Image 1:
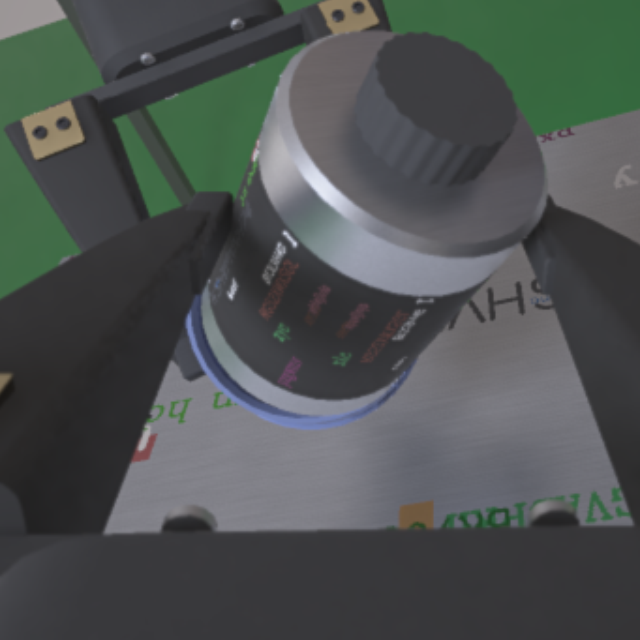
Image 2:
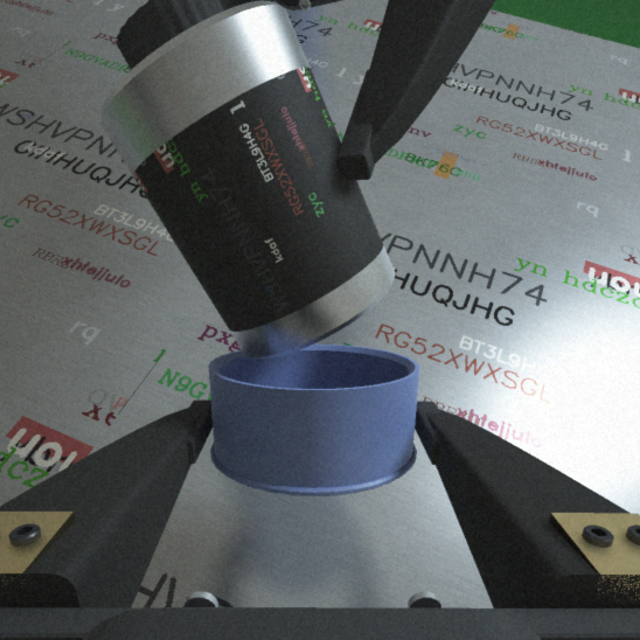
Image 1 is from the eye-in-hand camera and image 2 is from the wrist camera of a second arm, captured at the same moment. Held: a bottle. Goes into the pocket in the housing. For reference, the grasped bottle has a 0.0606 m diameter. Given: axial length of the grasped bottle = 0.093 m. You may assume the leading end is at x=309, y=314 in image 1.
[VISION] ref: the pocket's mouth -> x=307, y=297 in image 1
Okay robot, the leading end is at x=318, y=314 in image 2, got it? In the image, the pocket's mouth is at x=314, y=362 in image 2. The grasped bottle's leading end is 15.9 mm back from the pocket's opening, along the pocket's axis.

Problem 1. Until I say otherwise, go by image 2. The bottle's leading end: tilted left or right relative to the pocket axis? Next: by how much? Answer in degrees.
Right, 27°
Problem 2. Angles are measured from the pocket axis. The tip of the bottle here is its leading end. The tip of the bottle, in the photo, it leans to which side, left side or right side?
right
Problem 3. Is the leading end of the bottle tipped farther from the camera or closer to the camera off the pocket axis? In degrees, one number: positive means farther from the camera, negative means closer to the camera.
10
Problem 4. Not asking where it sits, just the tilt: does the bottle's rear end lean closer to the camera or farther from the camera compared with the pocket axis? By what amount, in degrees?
Closer, 10°
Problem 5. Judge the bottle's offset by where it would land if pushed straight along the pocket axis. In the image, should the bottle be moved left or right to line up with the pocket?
Left
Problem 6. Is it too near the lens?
No
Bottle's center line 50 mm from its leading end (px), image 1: x=371, y=213
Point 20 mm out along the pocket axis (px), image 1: x=301, y=285
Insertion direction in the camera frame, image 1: [-0.05, 0.30, 0.95]
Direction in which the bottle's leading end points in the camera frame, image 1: [-0.39, 0.58, 0.71]
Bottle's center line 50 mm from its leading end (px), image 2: x=246, y=174
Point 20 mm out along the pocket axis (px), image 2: x=314, y=304
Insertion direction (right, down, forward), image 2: [-0.01, 0.94, 0.33]
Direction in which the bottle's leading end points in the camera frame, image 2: [0.45, 0.77, 0.44]
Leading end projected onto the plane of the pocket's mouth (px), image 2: x=318, y=357
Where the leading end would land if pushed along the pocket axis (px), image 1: x=314, y=323
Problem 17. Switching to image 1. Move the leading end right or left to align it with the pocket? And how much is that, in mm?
Left, 2 mm
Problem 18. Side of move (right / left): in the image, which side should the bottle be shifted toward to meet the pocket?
Left
